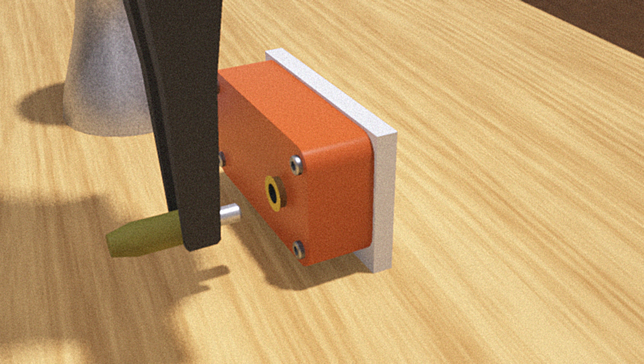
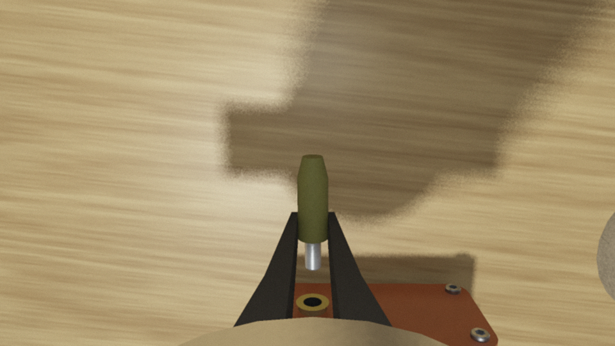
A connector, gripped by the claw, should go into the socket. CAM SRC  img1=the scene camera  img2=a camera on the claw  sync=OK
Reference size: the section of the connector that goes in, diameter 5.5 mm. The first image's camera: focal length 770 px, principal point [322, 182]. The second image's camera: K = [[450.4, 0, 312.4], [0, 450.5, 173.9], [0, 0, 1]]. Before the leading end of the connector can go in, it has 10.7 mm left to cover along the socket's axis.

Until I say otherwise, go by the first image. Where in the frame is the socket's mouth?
[272, 193]
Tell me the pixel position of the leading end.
[239, 211]
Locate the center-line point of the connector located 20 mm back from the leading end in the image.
[173, 228]
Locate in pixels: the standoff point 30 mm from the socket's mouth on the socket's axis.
[175, 218]
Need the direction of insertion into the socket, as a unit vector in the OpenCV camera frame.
[0.89, -0.23, 0.39]
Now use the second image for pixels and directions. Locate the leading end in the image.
[313, 268]
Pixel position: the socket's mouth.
[312, 302]
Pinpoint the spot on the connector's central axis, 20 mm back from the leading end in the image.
[312, 211]
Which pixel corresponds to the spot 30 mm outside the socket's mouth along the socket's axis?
[312, 217]
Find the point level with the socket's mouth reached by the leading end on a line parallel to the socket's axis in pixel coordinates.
[313, 297]
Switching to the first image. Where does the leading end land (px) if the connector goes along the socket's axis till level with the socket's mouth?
[272, 202]
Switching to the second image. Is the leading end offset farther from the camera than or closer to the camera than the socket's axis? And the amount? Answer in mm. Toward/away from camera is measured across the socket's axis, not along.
3.3 mm farther
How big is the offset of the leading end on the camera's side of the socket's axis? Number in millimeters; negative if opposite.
-3.3
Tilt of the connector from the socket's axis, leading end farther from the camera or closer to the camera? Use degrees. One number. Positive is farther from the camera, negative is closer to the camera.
0
